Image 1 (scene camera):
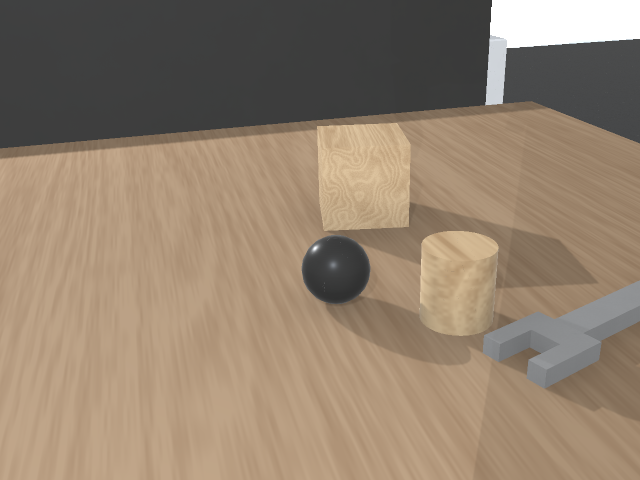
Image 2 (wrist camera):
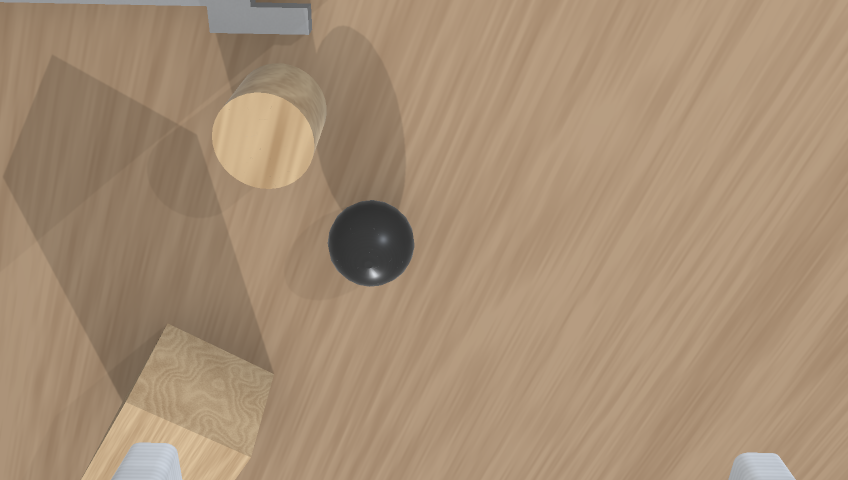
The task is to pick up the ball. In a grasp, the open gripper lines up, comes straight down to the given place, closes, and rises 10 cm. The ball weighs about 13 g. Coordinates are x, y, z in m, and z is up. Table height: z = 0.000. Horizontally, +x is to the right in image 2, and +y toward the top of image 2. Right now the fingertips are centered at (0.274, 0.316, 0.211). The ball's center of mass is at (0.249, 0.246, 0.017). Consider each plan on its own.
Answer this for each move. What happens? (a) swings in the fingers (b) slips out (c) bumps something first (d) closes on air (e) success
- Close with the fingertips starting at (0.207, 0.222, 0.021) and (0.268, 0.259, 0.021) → e
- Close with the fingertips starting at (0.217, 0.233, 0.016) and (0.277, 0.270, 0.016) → e
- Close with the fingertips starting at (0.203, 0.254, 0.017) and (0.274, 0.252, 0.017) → e
